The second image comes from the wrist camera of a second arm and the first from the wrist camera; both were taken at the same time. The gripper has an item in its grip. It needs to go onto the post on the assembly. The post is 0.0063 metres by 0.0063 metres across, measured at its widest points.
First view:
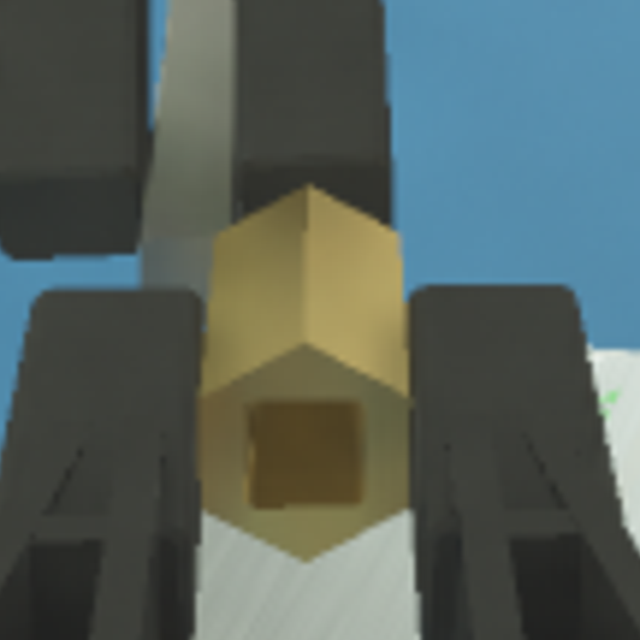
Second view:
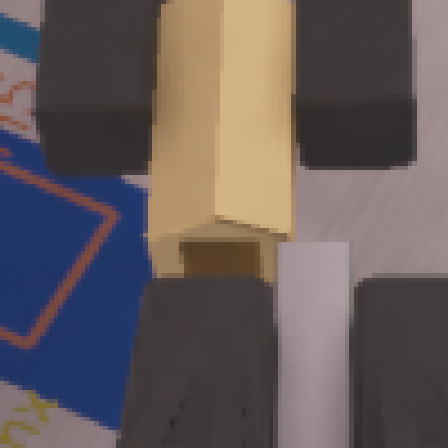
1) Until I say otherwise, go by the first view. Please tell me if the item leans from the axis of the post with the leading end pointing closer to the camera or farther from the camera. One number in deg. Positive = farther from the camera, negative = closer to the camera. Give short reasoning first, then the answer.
If it were straight, the item would be seen about 26° from end-on
It's seen about 24° from end-on
Its back end leans 26 - 24 = 2° closer to the camera, so its leading end points farther from the camera
Answer: 2
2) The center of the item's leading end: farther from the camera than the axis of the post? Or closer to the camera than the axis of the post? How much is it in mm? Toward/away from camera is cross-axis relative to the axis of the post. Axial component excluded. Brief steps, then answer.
The first view: leading end at (308, 282), post at (188, 281)
The second view: leading end at (221, 258), post at (313, 261)
Let g be the gap along the axis, d the offset away from the first view's camera, and s the offset to the right in the first view
s ≈ 7.8 mm
In the first view it looks -0.5 mm out along the axis: 0.44 g + 0.89 d - 0.04 s = -0.5
In the second view it looks 0.2 mm out along the axis: 0.86 g - 0.5 d - 0.05 s = 0.2
Solving: g = 0.4 mm, d = -0.4 mm
Answer: Closer, 0.4 mm
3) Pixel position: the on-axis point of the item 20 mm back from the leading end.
(305, 423)
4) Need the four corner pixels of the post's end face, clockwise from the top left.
(136, 239), (234, 234), (240, 322), (143, 327)
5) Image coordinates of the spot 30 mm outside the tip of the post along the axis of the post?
(167, 528)
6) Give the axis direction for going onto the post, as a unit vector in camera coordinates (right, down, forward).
[-0.03, -0.28, 0.96]
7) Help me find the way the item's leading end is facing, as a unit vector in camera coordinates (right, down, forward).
[-0.02, -0.24, 0.97]
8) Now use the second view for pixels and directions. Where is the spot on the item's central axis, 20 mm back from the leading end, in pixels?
(229, 59)
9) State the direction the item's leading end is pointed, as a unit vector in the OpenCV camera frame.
[-0.01, 0.81, -0.59]
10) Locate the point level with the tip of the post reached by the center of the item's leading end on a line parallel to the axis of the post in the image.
(221, 263)
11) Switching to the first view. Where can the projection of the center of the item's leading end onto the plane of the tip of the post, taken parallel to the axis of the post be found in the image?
(308, 279)
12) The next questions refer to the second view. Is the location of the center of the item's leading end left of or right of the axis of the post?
Left
